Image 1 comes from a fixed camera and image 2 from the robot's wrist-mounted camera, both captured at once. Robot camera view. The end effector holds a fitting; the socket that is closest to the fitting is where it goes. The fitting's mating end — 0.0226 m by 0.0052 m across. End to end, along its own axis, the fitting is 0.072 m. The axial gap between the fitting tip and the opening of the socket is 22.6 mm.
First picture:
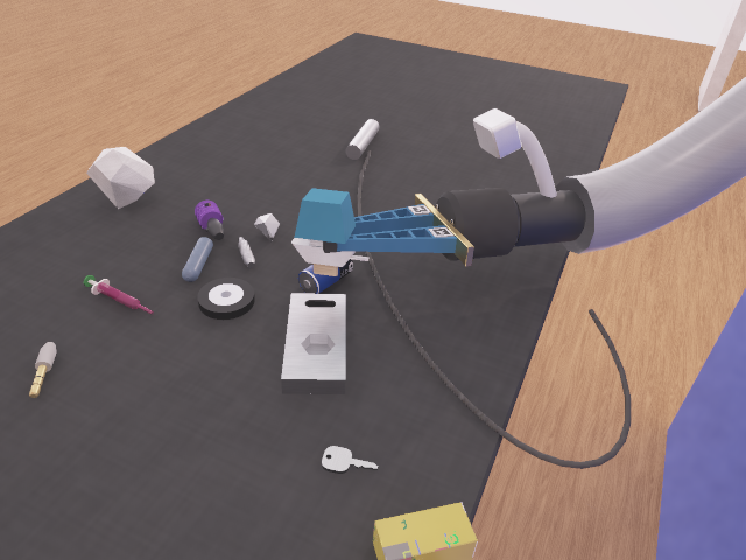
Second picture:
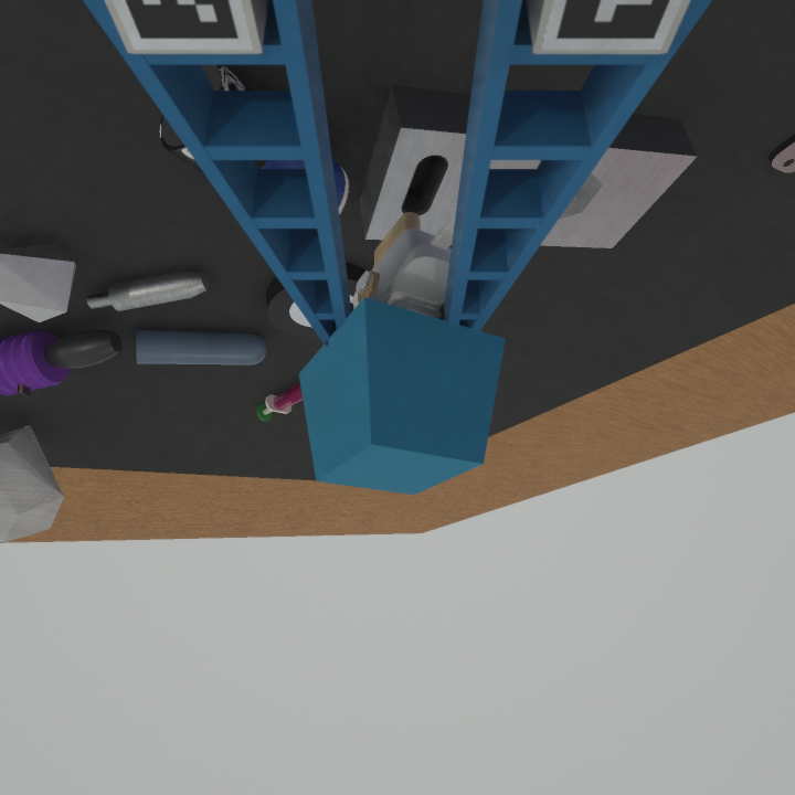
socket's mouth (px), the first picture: (320, 303)
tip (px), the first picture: (325, 273)
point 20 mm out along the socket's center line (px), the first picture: (320, 285)
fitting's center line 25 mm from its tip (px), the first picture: (325, 248)
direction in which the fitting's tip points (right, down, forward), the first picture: [-0.04, 0.88, 0.48]
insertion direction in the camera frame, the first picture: [-0.05, 0.79, 0.61]
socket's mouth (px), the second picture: (423, 187)
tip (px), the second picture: (396, 235)
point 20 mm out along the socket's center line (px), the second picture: (435, 238)
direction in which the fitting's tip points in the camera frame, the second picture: [0.00, -0.91, 0.41]
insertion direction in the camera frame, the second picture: [-0.16, -0.92, 0.37]
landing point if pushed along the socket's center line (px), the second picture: (384, 175)
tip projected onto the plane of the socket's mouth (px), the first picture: (325, 293)
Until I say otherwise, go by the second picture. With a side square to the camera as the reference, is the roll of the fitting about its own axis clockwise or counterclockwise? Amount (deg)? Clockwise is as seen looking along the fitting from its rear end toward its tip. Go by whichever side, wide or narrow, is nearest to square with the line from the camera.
28.0 deg clockwise
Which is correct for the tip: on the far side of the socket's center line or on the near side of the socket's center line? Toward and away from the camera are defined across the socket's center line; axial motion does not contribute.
near side
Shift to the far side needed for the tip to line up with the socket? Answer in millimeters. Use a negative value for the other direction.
9.4
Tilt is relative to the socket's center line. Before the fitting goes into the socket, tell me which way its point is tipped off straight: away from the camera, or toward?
Away
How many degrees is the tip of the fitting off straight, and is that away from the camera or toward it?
3.5°, away from the camera
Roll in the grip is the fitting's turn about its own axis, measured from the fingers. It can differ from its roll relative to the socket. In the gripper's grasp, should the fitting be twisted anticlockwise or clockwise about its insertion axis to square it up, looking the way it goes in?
Anticlockwise
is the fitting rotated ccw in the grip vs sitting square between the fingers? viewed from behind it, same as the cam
no
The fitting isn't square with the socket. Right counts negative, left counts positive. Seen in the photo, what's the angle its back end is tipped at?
8.5°
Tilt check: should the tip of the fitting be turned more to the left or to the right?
left
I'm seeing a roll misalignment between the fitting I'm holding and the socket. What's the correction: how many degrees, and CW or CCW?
13.6° CCW
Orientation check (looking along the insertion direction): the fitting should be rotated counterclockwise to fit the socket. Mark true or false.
True
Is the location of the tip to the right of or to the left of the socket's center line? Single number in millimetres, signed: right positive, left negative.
-11.2
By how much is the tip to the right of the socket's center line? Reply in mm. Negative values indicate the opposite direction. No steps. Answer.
-11.2
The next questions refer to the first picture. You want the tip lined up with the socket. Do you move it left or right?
left
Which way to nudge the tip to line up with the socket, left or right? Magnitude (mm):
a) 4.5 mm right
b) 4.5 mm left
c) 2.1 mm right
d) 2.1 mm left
b
